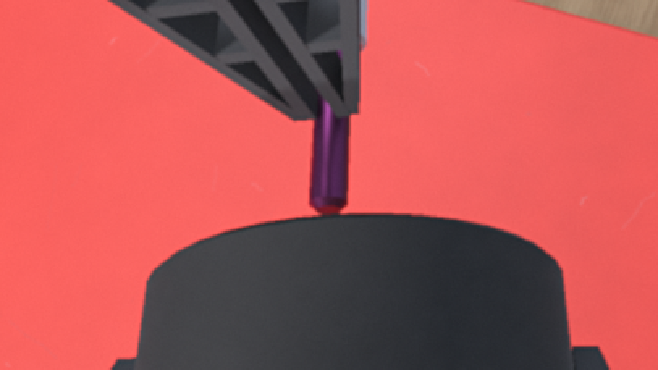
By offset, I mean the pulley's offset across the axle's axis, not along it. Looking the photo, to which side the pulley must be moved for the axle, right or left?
Left

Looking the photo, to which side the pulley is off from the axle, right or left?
Right

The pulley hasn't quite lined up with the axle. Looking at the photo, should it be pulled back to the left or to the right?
It should be pulled back to the left.
